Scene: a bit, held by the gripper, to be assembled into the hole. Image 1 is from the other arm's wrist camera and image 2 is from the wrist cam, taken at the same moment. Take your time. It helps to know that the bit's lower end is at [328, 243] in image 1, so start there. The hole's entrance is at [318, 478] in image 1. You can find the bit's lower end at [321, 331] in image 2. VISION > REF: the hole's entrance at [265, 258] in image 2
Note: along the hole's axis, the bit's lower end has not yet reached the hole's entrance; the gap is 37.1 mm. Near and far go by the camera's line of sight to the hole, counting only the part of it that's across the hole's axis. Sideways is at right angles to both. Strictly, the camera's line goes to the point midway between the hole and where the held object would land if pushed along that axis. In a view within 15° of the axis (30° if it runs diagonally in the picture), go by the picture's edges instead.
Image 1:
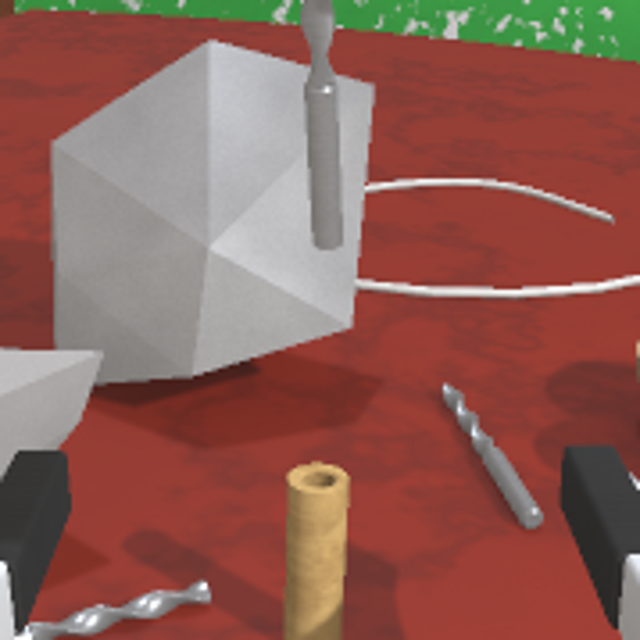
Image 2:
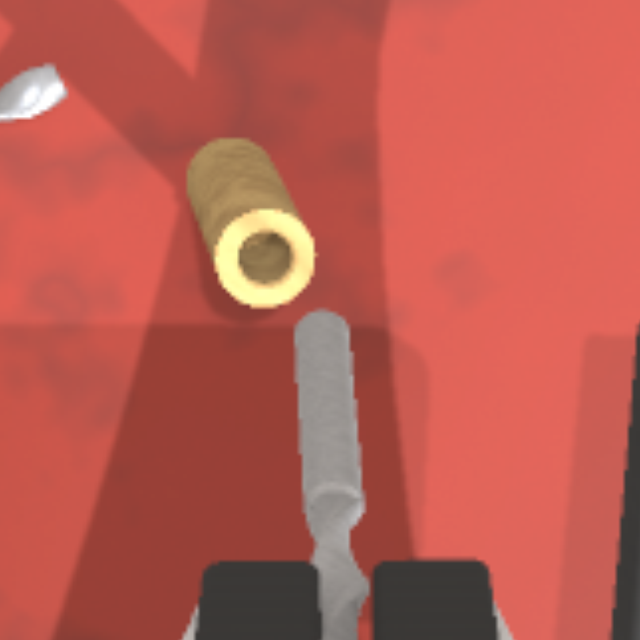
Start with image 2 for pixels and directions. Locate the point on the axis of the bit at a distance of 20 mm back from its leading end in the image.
[331, 464]
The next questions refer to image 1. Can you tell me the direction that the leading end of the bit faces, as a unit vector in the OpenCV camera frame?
[0.04, 0.72, 0.69]
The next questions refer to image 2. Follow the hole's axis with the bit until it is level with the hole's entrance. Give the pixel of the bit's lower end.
[269, 220]
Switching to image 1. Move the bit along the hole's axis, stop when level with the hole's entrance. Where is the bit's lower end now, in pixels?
[319, 466]
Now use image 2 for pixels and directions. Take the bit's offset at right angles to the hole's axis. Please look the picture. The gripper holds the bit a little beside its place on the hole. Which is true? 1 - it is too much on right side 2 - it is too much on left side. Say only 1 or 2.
1
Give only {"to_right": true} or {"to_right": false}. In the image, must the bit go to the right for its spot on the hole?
{"to_right": false}
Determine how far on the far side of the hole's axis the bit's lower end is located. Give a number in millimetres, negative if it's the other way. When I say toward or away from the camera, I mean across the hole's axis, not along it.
-3.2
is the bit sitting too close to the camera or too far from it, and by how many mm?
too close to the camera, 3.2 mm
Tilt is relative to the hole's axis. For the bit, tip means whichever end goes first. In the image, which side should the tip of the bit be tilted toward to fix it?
Left
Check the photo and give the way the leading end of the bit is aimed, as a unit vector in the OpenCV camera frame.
[-0.05, -0.60, 0.80]
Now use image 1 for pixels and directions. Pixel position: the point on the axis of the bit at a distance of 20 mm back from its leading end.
[322, 123]
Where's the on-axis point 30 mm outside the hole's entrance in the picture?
[325, 298]
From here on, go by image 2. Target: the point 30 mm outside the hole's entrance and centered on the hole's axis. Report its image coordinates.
[305, 349]
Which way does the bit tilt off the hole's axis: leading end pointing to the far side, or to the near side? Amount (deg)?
near side, 11 degrees
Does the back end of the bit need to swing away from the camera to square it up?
No
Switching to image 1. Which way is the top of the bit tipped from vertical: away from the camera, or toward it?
toward
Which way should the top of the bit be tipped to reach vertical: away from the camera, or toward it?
away
